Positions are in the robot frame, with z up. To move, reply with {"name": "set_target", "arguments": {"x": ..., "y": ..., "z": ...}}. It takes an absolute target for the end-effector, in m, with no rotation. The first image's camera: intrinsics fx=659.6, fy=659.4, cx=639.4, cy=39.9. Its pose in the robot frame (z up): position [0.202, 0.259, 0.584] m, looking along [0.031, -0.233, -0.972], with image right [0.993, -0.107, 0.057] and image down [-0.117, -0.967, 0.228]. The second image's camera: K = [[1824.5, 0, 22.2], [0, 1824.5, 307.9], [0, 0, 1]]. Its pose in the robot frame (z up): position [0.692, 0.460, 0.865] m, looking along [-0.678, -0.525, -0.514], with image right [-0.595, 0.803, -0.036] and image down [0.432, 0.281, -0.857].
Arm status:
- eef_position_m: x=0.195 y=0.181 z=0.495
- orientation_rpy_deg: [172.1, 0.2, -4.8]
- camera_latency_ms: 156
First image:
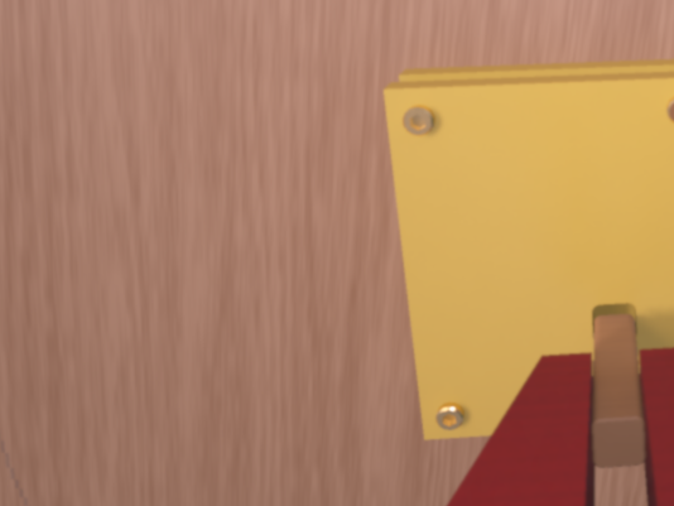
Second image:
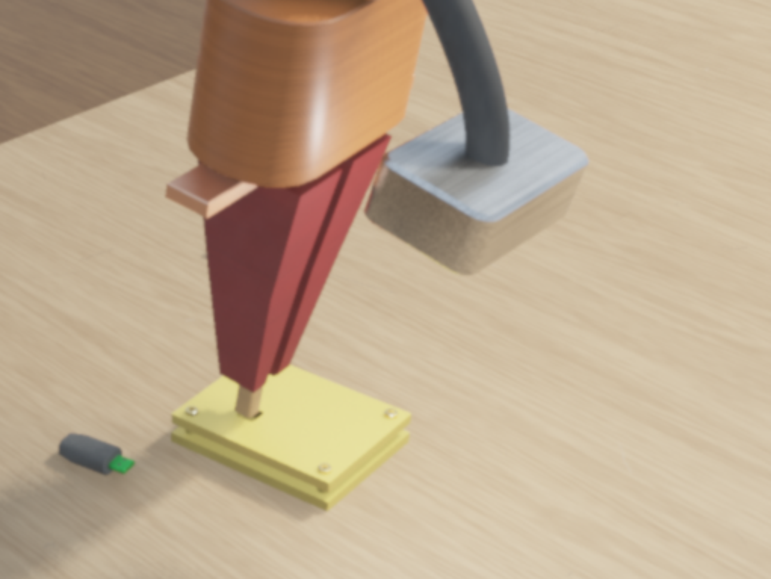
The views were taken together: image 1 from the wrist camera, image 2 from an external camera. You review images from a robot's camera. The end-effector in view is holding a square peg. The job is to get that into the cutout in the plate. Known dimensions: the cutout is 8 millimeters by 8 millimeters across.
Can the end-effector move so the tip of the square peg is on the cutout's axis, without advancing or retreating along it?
{"name": "set_target", "arguments": {"x": 0.195, "y": 0.183, "z": 0.495}}
